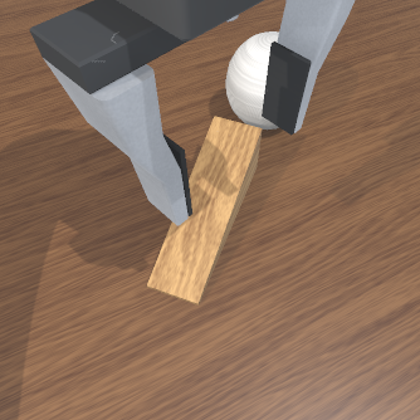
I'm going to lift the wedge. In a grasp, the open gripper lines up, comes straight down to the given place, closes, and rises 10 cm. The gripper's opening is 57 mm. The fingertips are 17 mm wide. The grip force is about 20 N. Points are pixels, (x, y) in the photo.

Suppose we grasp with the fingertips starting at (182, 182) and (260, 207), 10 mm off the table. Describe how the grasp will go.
It's held firmly, and lifts cleanly.
